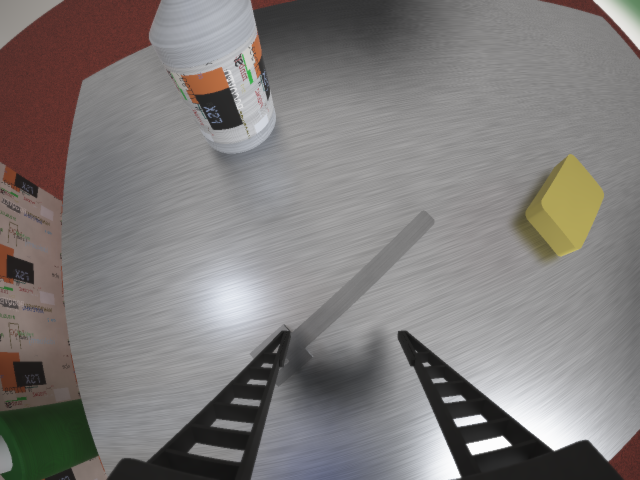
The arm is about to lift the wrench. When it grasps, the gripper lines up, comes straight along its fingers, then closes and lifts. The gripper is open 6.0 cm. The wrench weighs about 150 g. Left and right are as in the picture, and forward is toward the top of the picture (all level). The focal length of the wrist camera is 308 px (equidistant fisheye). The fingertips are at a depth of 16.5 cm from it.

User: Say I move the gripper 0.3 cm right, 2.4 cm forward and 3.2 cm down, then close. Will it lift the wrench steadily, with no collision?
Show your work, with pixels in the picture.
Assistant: Open fingertips: (301, 297) and (390, 297)
Their height above the table: 0.7 cm
Way in: clear.
The fingers overlap it by 0.2 cm from their tips.
They meet a corner or a slope.
That's too steep for friction to hold.
Answer: No.

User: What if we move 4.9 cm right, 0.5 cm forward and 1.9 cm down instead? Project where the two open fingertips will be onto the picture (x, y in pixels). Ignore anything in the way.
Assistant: (373, 324) and (461, 321)
